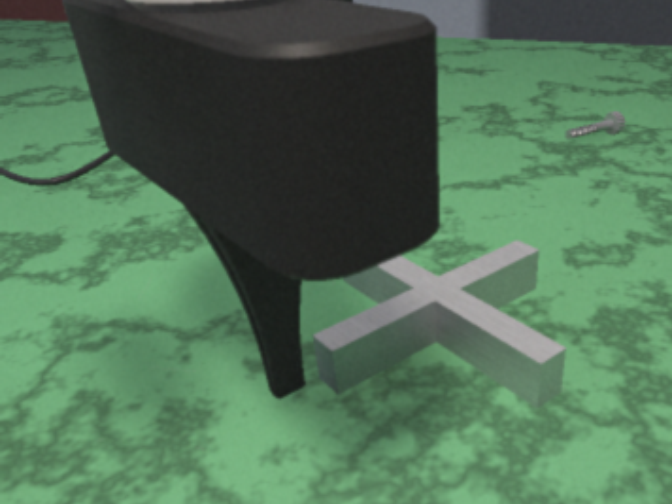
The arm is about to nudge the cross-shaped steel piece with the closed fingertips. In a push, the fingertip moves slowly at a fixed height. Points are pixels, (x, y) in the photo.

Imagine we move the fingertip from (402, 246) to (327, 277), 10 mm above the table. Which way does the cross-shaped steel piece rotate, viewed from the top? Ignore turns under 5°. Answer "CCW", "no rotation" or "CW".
CCW

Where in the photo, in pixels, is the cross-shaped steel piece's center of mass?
(437, 309)

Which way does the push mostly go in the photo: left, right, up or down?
left
